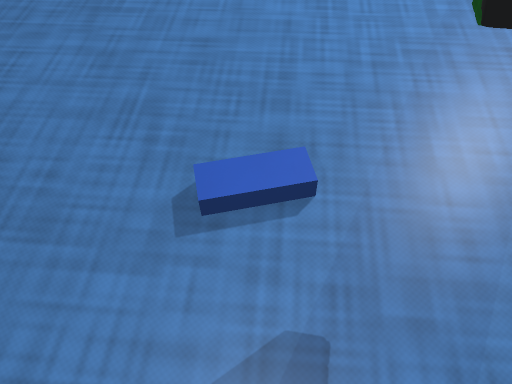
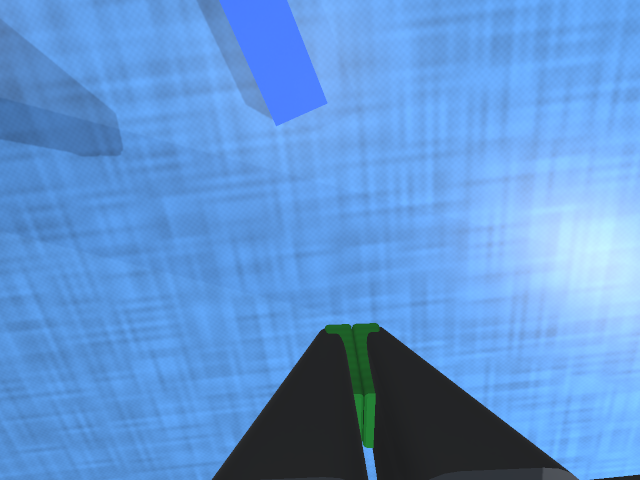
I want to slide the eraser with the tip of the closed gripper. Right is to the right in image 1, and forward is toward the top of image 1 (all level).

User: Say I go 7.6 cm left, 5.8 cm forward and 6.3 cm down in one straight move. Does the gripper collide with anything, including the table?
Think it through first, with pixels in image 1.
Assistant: Path of the gripper's tip: [499, 16] to [270, 72]
Height above the table: 8.2 cm to 1.8 cm
Nothing is in the way.
Answer: No
